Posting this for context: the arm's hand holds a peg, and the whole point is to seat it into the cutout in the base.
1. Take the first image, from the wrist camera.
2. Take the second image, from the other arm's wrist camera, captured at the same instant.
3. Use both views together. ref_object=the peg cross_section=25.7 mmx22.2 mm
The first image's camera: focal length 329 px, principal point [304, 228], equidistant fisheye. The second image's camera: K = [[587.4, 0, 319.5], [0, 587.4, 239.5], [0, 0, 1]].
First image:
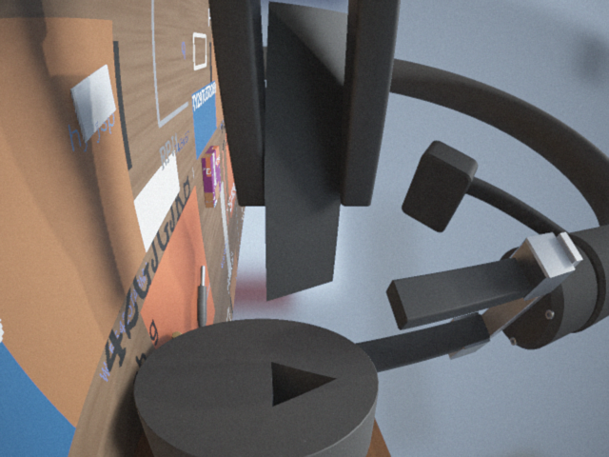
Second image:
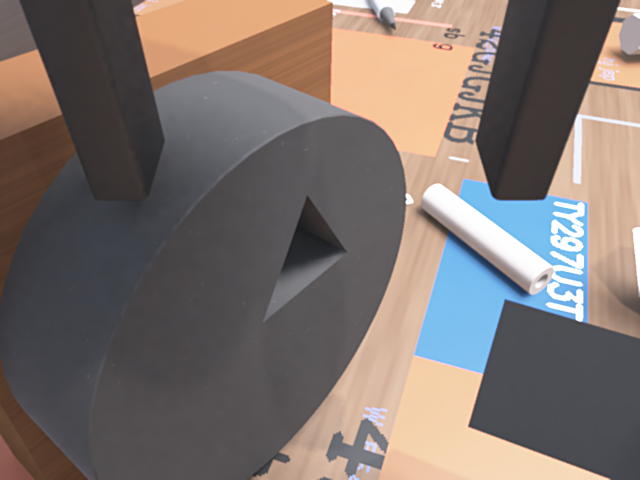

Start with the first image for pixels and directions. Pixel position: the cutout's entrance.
[293, 381]

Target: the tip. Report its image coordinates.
[291, 279]

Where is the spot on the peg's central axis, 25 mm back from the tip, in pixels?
[292, 214]

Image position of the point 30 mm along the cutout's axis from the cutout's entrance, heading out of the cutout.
[292, 318]

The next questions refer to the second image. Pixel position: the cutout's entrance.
[307, 257]

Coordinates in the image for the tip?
[488, 355]

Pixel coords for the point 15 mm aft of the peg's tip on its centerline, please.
[566, 380]

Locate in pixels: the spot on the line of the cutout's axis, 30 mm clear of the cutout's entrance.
[415, 319]

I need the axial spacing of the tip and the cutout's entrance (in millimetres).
46

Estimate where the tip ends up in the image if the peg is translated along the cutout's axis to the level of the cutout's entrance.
[312, 255]

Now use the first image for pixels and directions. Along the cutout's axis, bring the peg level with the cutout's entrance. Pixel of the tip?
[292, 384]

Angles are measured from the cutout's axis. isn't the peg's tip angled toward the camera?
no

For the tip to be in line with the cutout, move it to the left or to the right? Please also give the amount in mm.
0 mm

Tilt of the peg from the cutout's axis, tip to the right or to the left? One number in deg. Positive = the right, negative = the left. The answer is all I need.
-2

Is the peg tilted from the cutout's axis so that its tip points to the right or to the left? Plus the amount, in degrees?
2° left

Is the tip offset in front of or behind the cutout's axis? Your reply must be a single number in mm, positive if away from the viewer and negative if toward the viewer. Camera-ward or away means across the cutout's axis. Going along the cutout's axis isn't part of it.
-2

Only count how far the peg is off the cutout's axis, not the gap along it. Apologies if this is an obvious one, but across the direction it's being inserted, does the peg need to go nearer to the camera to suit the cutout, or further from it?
further

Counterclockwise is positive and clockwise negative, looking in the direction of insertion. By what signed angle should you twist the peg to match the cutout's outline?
+6°

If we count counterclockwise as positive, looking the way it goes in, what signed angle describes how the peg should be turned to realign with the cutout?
6°

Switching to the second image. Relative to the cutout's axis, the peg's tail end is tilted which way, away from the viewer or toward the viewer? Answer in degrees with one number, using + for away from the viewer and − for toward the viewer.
9

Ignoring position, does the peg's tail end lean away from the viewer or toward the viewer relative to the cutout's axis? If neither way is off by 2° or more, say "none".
away
